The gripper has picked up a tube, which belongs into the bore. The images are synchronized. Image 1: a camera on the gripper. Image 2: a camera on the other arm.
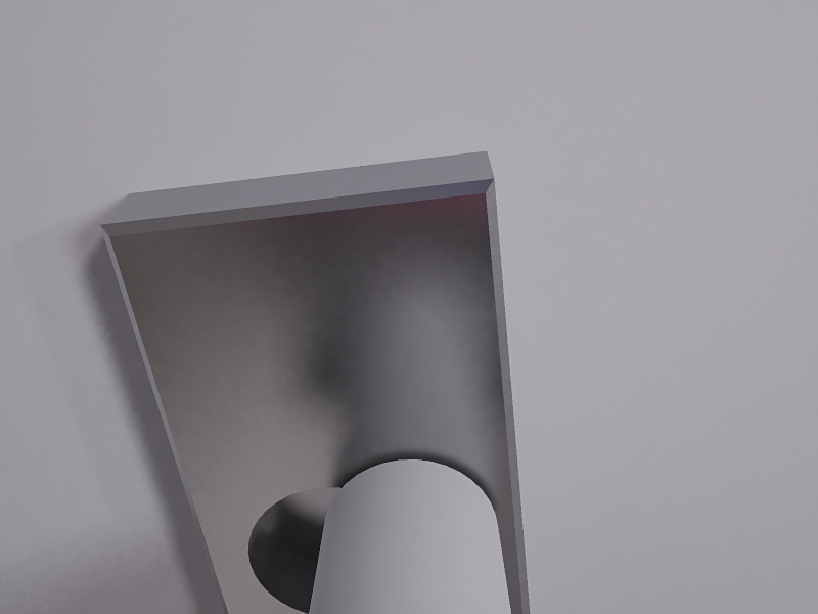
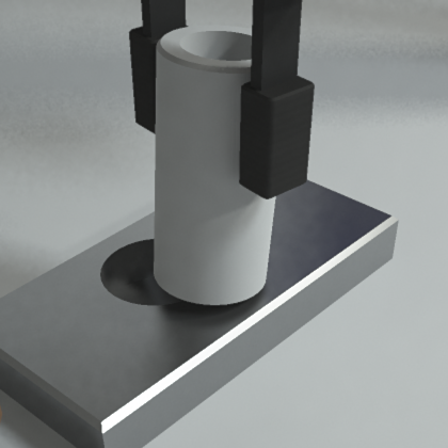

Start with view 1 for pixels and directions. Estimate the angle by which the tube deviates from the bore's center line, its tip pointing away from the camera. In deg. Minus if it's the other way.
6.0
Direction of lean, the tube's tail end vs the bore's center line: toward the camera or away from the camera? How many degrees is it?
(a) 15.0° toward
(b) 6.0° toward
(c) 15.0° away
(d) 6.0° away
b
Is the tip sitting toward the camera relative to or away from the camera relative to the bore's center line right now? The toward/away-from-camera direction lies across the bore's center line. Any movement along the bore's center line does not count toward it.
toward
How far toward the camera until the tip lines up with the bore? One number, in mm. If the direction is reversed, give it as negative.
-8.5
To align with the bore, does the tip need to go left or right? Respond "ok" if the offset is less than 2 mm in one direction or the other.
left
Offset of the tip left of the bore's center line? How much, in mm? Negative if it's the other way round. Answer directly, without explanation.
-12.9
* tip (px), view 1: (411, 534)
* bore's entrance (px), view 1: (335, 555)
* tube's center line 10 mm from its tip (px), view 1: (410, 574)
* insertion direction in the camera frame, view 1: [0.00, -0.45, 0.89]
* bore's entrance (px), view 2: (157, 270)
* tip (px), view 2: (210, 273)
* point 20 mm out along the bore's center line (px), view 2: (151, 205)
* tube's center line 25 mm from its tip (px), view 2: (215, 184)
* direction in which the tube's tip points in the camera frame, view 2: [-0.06, 0.75, 0.66]
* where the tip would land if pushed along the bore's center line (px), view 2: (210, 281)
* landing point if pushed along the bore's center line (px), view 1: (411, 523)
